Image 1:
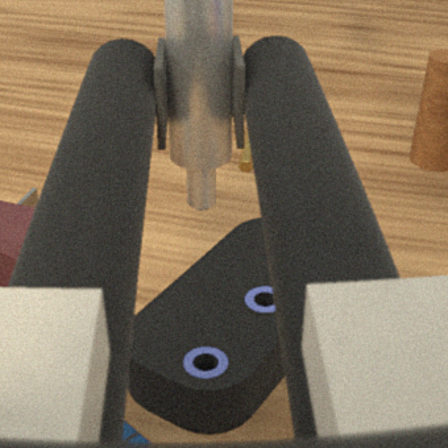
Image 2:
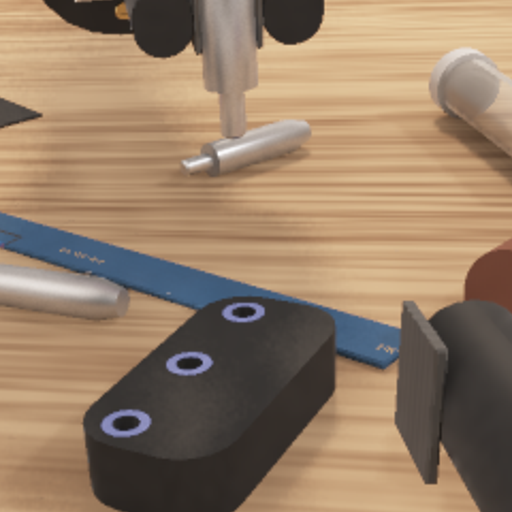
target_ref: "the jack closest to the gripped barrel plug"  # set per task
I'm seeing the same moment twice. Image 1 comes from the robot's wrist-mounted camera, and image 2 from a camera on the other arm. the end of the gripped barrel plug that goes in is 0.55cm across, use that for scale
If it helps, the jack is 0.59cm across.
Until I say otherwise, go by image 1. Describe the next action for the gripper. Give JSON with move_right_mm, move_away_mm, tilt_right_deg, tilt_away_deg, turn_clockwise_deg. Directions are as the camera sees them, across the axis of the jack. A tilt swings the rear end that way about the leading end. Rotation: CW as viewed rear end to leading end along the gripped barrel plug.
{"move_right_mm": 0.0, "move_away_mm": -0.1, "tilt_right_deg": 0, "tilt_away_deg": 0, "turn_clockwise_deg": 0}
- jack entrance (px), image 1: (205, 362)
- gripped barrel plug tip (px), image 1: (201, 204)
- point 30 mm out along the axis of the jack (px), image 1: (202, 256)
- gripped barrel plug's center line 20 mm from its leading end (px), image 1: (200, 109)
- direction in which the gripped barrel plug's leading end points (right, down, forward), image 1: [0.01, 0.92, 0.40]
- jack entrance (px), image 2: (243, 312)
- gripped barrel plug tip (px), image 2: (234, 136)
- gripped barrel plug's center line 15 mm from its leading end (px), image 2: (230, 66)
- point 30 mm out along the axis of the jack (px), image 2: (237, 190)
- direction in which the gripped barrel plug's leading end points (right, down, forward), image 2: [0.08, 0.86, 0.50]
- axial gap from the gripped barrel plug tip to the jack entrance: 42.2 mm
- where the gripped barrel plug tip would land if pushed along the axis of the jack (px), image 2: (243, 312)
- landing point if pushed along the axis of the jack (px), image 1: (205, 362)
